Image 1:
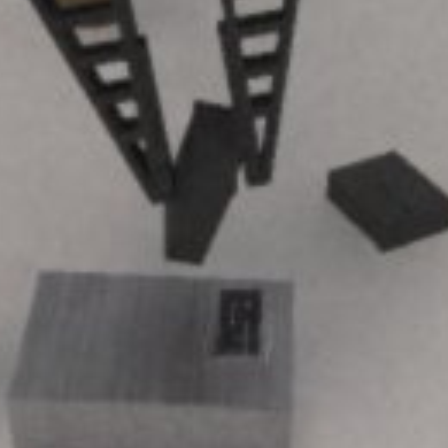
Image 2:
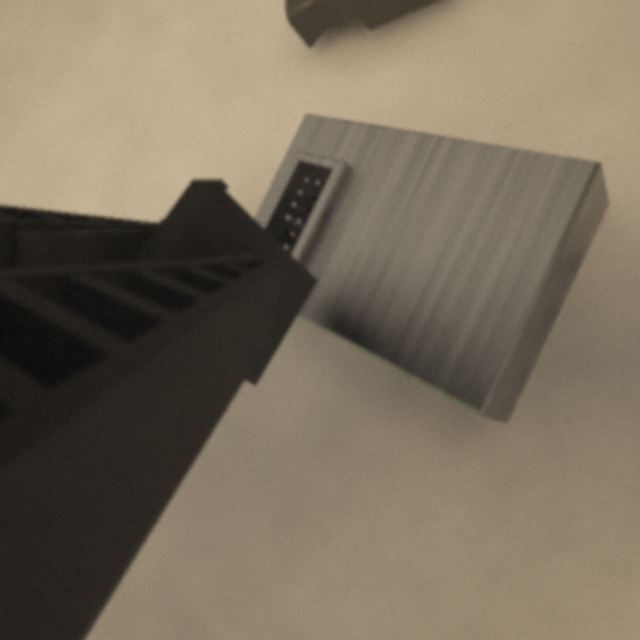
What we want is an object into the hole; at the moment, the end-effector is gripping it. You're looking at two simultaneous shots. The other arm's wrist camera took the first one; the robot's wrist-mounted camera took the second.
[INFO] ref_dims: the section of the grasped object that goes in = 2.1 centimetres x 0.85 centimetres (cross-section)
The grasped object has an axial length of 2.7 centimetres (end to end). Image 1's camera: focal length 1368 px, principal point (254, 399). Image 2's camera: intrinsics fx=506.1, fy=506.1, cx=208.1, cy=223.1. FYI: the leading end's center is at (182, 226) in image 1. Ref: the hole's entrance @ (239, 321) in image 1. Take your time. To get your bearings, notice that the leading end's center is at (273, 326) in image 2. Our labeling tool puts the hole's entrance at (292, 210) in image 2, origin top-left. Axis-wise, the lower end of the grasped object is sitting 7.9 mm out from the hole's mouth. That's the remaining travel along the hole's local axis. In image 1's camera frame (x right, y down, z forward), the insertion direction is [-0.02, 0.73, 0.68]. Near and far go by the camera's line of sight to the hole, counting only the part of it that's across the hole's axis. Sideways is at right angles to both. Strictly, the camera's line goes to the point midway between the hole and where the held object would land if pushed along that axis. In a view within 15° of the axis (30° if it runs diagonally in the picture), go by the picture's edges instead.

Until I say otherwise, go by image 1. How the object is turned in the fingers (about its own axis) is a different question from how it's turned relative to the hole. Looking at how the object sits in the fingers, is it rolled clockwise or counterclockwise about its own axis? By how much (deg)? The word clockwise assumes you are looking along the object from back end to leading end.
clockwise, 6°
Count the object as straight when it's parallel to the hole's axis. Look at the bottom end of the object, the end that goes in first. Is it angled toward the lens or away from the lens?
away
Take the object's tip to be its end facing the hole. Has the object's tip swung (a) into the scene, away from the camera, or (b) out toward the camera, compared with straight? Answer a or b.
a
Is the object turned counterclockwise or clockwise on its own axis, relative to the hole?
counterclockwise
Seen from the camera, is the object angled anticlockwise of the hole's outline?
Yes
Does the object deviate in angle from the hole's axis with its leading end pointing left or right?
left
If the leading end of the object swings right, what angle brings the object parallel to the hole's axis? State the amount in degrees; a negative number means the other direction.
16
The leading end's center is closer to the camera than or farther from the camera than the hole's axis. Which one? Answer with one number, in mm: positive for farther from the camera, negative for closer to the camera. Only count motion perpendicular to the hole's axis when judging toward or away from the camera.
23
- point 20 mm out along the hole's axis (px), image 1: (240, 244)
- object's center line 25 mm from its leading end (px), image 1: (213, 150)
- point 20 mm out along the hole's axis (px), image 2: (236, 170)
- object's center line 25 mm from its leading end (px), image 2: (175, 243)
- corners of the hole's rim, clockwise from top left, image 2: (298, 159), (333, 168), (286, 264), (254, 249)
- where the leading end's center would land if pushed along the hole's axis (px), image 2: (296, 335)
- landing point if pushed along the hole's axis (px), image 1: (183, 255)
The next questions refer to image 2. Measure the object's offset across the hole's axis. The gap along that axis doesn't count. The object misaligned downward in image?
Yes
